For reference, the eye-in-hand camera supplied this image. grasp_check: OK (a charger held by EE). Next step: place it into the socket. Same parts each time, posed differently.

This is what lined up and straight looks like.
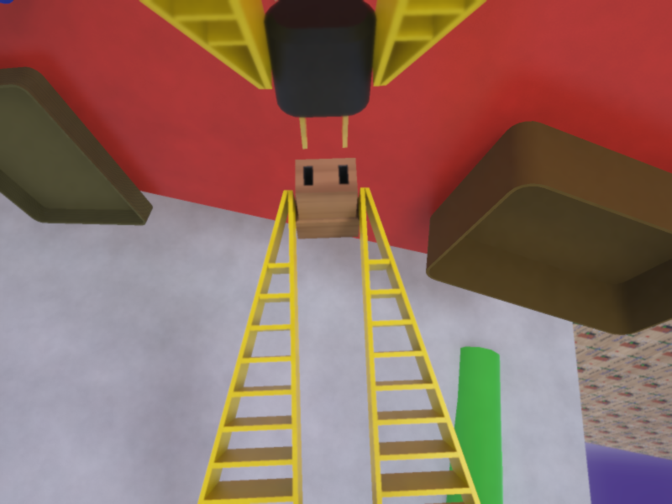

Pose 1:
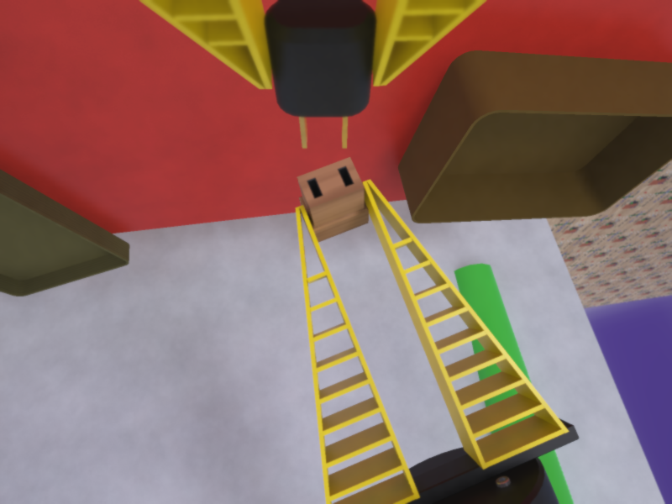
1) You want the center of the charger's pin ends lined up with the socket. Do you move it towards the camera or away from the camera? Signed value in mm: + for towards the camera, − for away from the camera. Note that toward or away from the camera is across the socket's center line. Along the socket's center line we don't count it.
-0.3
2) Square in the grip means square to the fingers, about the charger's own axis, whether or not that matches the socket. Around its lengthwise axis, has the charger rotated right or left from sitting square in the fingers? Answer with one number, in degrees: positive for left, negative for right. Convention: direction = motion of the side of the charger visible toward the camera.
2
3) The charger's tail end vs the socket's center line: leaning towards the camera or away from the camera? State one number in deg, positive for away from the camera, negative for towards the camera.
5
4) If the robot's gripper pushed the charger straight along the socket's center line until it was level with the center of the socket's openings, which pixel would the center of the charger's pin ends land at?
[330, 182]
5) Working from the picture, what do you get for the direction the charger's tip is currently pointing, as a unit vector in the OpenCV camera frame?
[0.00, 0.42, 0.91]

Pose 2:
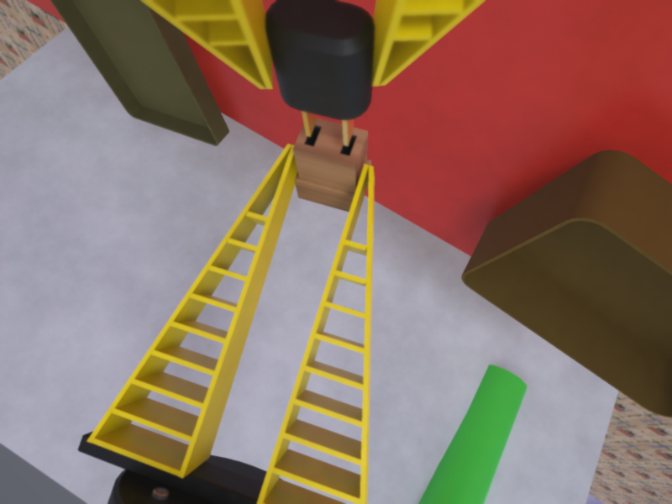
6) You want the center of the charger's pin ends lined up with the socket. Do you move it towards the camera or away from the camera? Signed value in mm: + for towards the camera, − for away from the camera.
-1.9
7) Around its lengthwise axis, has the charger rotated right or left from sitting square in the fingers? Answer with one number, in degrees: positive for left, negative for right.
20
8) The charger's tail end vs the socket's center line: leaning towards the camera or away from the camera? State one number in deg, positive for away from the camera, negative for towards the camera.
-1
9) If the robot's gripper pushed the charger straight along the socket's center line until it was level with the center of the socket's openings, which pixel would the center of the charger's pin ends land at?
[330, 144]
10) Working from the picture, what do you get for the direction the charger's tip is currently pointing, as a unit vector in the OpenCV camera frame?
[0.04, 0.33, 0.94]

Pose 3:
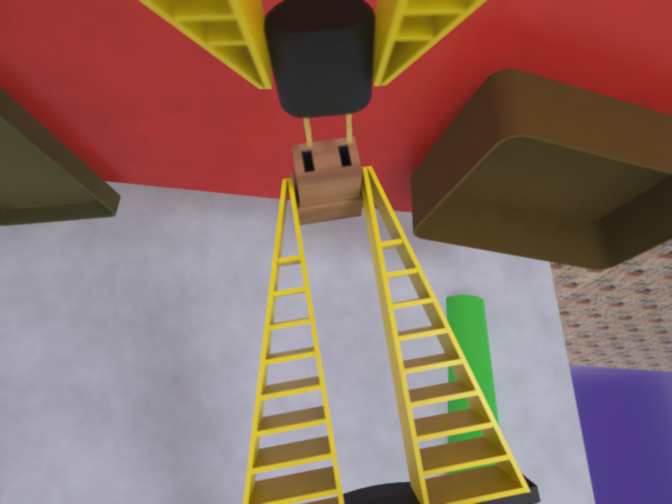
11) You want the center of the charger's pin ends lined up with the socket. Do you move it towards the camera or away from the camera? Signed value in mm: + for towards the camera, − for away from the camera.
2.4
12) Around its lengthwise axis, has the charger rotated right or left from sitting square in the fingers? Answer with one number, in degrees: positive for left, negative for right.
-2
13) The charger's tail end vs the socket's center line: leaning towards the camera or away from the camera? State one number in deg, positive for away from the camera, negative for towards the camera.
3
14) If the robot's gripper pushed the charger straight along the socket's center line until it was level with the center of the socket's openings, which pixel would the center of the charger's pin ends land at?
[329, 152]
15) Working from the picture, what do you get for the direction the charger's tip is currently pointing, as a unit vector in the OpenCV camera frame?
[0.03, 0.38, 0.92]

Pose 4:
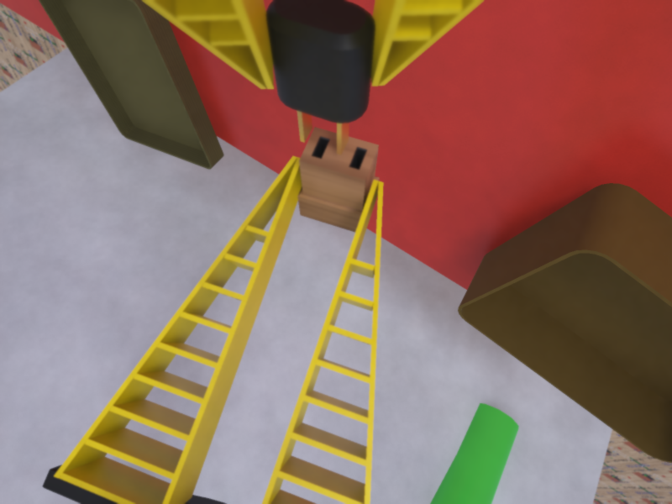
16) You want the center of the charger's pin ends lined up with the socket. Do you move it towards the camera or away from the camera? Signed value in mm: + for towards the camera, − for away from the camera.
3.9
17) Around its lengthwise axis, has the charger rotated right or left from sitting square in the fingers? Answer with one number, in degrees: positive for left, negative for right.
25
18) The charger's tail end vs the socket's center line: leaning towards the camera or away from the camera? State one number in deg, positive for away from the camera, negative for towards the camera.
0
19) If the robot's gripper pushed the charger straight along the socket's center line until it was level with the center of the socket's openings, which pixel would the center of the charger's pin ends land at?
[324, 143]
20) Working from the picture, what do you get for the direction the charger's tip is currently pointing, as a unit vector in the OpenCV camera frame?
[-0.01, 0.42, 0.91]
